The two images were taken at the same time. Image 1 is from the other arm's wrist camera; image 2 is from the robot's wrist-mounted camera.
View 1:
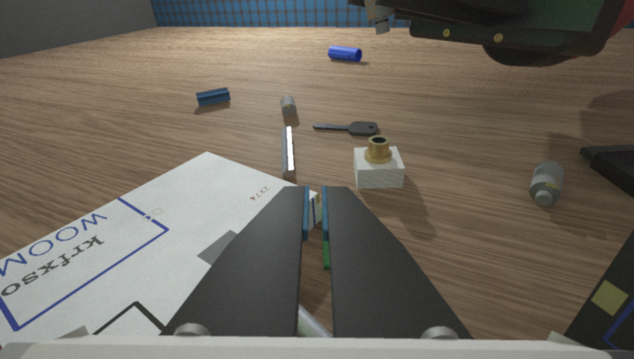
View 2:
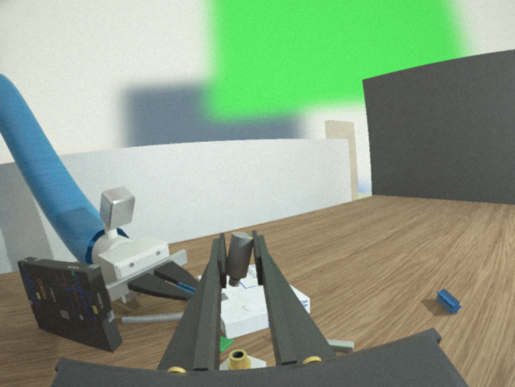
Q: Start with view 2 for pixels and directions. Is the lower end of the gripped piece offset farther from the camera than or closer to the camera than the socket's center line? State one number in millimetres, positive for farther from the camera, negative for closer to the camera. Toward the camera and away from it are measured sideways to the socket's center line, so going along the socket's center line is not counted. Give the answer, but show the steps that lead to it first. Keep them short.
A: View 2: tip at [233, 284], socket at [237, 354]
View 1: tip at [383, 33], socket at [379, 139]
Let g be the gap along the axis, d the offset away from view 2's camera, and s the offset to the right in view 2
s ≈ 3.4 mm
In view 2 it looks 39.4 mm out along the axis: 0.77 g + 0.64 d - 0.01 s = 39.4
In view 1 it looks 49.5 mm out along the axis: 0.89 g - 0.35 d + 0.28 s = 49.5
Solving: g = 53.5 mm, d = -2.7 mm
Final answer: -2.7

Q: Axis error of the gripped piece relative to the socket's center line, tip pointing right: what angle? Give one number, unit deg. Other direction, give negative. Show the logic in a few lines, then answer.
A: Tip at [233, 284]
20 mm back along its center line: [240, 251]
If it were straight, that would be at [229, 251]
The difference has a component of 10.3 px right
At about 1.85 px/mm, that's 10.3 / 1.85 = 5.6 mm
Its tail end leans asin(5.6 / 20) = 16° that way, so its tip points left
Final answer: -16
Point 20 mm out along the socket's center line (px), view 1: [381, 104]
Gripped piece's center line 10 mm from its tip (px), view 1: [379, 9]
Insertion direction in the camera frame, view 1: [0.06, 0.84, 0.54]
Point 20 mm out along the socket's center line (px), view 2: [234, 330]
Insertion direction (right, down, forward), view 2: [0.08, 0.99, 0.12]
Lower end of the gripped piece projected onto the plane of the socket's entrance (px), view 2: [243, 356]
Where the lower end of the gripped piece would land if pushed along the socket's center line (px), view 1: [377, 136]
